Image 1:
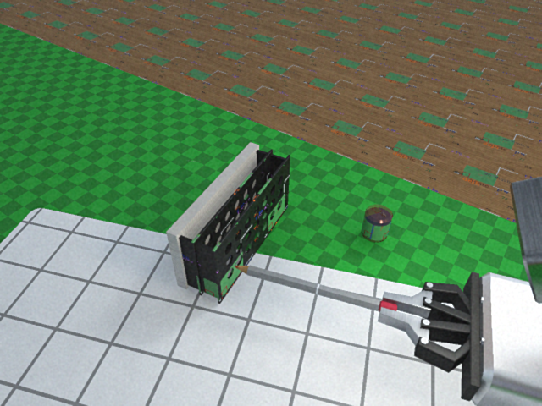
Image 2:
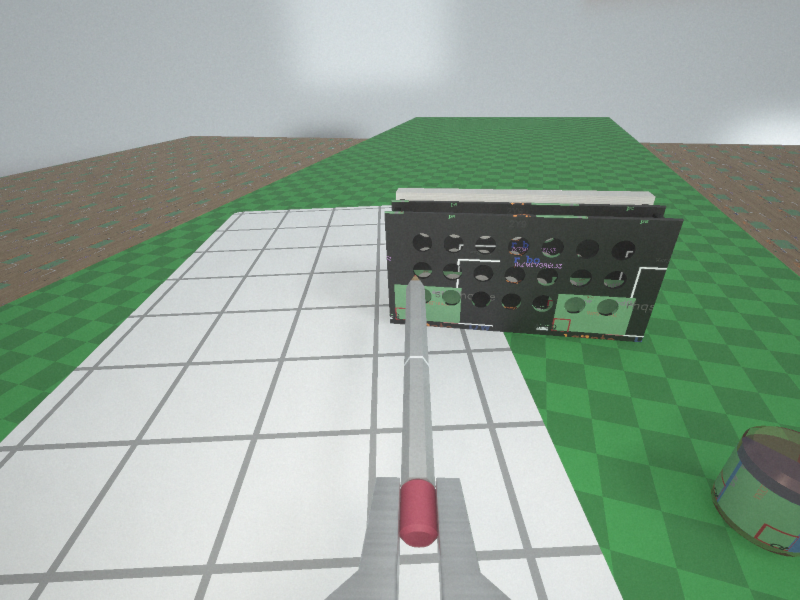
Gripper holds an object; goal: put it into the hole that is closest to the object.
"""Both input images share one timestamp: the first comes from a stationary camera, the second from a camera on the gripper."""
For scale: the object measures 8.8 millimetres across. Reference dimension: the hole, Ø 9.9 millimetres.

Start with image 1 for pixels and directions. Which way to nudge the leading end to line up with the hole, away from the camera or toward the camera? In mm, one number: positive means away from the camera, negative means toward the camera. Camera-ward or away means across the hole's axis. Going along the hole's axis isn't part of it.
2

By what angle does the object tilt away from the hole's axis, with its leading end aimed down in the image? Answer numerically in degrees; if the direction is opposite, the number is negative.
7

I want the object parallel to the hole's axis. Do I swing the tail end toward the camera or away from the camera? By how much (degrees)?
toward, 5 deg

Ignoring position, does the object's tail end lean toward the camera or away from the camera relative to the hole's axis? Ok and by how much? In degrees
away, 5 deg

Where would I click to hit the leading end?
[234, 266]

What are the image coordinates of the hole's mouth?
[229, 261]

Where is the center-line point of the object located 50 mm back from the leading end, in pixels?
[295, 283]

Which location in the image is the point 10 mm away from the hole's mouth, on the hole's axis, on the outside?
[240, 265]

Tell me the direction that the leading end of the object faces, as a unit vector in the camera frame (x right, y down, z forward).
[-0.95, -0.22, 0.22]

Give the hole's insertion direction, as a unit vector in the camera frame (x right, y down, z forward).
[-0.89, -0.31, 0.32]

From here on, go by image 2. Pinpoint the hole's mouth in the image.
[422, 270]

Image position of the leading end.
[415, 275]

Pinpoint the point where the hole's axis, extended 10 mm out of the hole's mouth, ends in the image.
[419, 279]

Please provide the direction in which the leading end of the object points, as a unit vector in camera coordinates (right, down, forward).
[0.04, -0.50, 0.87]

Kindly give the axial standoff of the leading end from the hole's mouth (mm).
6 mm

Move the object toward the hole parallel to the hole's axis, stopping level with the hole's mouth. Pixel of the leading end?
[416, 270]

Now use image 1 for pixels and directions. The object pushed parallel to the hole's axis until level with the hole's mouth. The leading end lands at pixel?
[227, 263]

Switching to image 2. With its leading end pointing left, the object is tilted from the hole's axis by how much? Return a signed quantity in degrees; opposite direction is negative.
8

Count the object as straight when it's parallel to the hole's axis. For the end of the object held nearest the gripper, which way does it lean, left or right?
right
